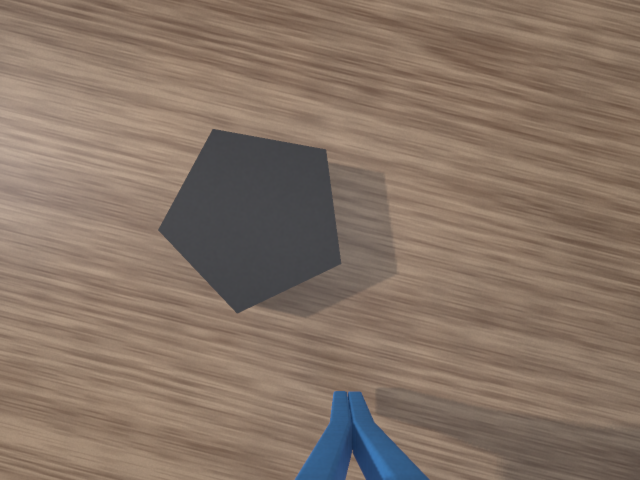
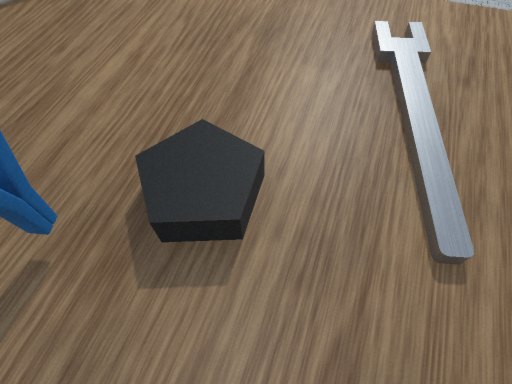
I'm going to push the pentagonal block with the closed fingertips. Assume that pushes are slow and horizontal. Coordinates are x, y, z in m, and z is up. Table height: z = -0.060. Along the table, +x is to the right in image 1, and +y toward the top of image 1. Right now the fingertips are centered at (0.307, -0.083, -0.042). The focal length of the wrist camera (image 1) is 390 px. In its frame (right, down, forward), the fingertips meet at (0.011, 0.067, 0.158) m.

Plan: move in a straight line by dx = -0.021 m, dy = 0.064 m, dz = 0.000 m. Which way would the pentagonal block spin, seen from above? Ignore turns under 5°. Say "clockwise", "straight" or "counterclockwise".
counterclockwise
